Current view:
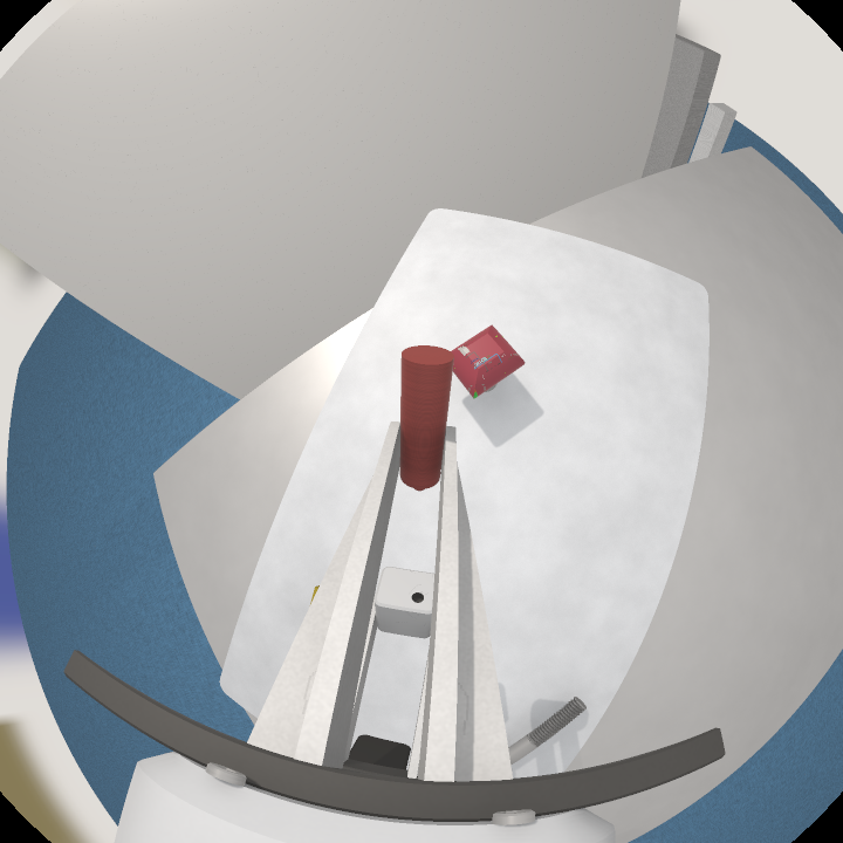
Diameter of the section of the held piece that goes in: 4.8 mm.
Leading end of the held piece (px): (419, 486)
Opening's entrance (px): (417, 597)
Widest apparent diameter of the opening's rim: 12 px
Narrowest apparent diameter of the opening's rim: 10 px
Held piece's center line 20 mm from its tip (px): (422, 437)
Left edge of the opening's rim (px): (411, 597)
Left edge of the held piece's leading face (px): (412, 485)
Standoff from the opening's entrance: 65.3 mm
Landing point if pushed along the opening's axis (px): (412, 586)
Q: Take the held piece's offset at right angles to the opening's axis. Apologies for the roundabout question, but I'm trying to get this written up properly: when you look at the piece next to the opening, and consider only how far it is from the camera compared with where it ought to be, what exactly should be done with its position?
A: Move it closer to the camera
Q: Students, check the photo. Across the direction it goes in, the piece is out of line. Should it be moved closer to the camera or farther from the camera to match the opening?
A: Closer
